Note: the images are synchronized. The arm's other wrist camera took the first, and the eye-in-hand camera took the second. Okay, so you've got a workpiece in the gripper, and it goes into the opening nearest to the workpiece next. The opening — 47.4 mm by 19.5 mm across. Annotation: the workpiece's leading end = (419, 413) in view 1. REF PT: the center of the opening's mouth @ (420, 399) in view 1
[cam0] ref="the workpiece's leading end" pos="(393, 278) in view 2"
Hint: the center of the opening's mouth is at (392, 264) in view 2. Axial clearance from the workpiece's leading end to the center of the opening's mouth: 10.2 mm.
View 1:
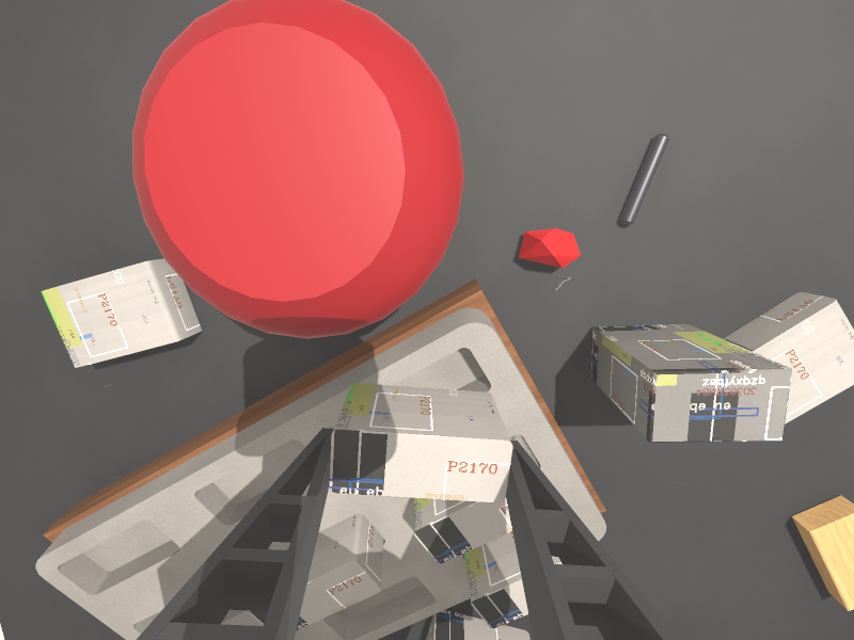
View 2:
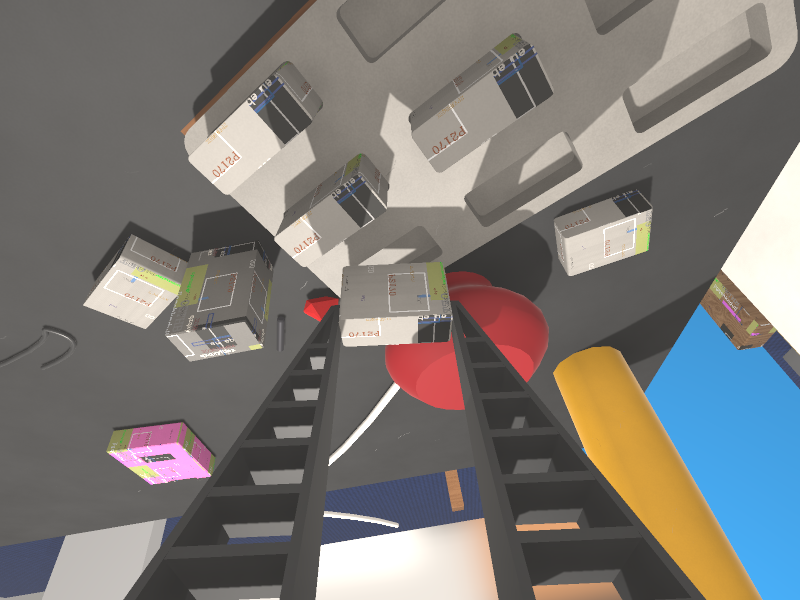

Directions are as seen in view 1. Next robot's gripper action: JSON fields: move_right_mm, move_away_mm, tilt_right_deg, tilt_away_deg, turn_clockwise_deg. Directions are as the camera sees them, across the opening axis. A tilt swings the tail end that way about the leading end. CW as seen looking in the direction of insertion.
{"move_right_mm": 0.5, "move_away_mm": 1.0, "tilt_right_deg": 1, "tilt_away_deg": 9, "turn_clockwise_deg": -35}
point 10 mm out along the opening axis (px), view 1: (421, 415)
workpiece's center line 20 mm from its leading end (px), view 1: (420, 444)
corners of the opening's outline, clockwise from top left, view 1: (347, 409), (467, 344), (493, 388), (377, 448)
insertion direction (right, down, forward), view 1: [-0.05, -0.37, 0.93]
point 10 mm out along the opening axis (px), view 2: (392, 276)
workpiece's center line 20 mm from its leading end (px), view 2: (395, 310)
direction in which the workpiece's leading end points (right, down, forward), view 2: [-0.04, -0.73, 0.68]
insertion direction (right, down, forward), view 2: [0.00, -0.62, 0.78]
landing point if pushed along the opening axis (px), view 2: (393, 266)
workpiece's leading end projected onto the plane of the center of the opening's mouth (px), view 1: (418, 396)
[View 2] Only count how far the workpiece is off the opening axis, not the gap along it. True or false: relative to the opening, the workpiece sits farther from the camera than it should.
True
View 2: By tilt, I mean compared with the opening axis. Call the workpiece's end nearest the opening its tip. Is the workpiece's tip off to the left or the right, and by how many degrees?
The left, 3°
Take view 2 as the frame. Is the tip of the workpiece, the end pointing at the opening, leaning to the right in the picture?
No
